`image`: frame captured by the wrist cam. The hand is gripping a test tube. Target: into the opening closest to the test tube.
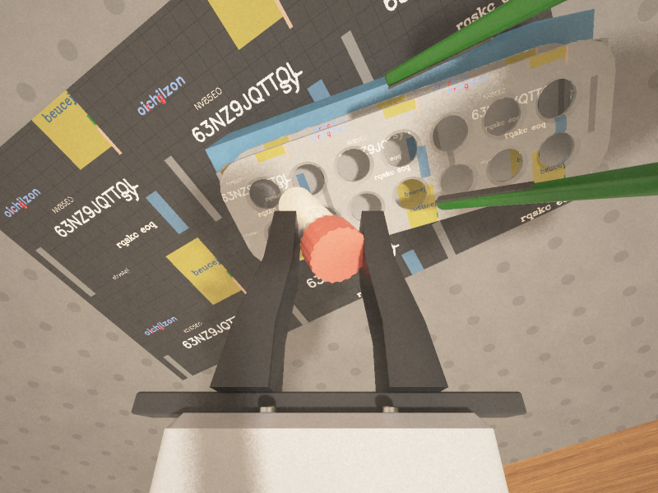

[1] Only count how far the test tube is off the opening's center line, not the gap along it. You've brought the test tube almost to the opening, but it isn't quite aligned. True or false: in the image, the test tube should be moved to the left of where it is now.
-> False
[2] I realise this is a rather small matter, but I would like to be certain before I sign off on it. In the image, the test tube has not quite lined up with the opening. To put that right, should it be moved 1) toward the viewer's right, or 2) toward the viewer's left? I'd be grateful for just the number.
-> 1
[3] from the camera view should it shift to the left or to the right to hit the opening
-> to the right
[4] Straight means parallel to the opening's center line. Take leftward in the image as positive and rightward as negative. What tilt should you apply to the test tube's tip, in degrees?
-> -20°
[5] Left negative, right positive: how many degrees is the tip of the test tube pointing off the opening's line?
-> -20°
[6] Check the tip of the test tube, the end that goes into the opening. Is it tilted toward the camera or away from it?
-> Away from it
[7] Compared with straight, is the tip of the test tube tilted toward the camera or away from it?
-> The tip is tilted 6° away from the camera.
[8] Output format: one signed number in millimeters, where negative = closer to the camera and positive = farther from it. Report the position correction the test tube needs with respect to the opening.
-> -4.6
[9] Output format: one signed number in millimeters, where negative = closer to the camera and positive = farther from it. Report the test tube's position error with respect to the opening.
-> 4.6
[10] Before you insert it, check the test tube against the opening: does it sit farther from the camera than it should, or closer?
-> Farther
